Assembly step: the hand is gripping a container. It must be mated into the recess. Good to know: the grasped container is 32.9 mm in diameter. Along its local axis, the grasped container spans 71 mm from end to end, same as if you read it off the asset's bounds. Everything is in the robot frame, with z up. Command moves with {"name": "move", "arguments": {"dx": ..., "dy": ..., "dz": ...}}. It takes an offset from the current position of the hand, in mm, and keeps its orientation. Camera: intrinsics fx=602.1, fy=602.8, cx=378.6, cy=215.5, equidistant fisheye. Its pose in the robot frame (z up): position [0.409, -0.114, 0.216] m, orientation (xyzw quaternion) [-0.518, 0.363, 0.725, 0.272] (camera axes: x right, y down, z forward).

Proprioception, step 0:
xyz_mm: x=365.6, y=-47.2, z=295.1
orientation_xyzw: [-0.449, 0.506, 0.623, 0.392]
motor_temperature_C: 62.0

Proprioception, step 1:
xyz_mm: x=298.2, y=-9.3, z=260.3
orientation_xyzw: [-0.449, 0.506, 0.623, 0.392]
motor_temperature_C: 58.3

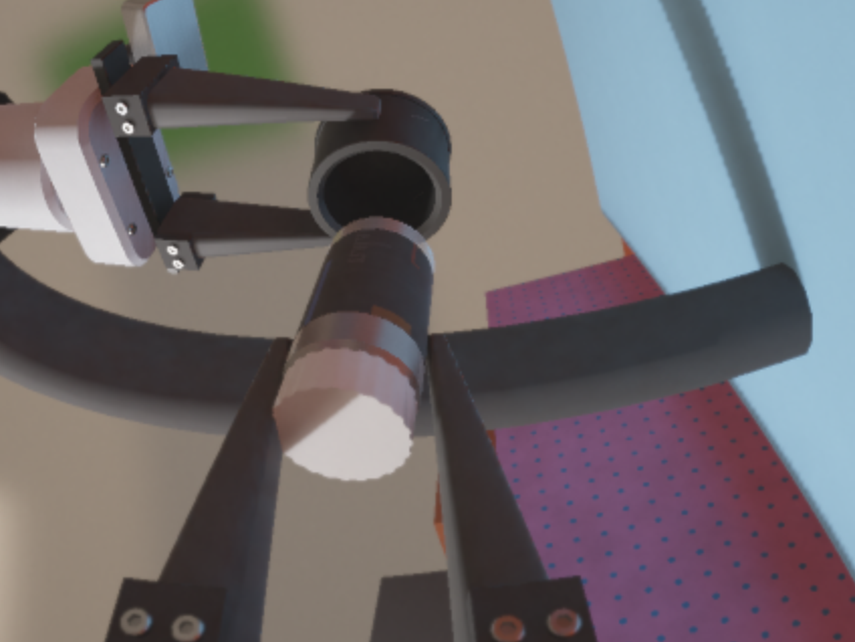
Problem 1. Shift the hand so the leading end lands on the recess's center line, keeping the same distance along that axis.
{"name": "move", "arguments": {"dx": 1.2, "dy": 0.0, "dz": 1.6}}

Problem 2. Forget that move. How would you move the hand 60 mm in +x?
{"name": "move", "arguments": {"dx": 60.0, "dy": 0.0, "dz": 0.0}}
